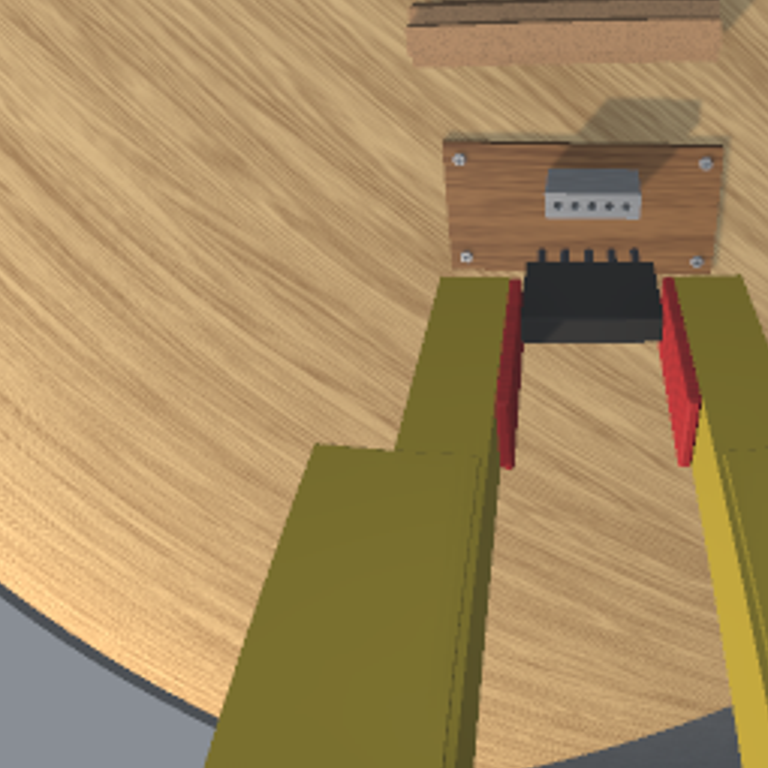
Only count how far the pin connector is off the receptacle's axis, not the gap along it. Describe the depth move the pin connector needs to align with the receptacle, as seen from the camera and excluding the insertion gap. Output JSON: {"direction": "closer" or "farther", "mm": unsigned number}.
{"direction": "farther", "mm": 16}
